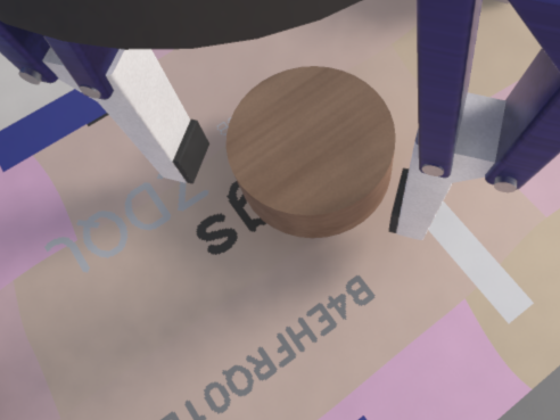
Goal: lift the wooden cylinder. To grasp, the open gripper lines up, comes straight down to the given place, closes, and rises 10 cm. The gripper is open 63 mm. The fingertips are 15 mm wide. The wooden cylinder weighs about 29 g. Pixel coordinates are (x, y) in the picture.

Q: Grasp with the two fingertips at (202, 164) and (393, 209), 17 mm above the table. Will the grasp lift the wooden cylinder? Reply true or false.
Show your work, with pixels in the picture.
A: Way in: clear.
The fingers overlap it by 4 mm from their tips.
Width at the pads: 50 mm
Once gripped, the pads press on it about 20° from head-on.
Weight: about 29 g
Center of mass: (313, 151), 16 mm horizontally from the middle of where it's gripped
The pads can hold that.
Answer: true
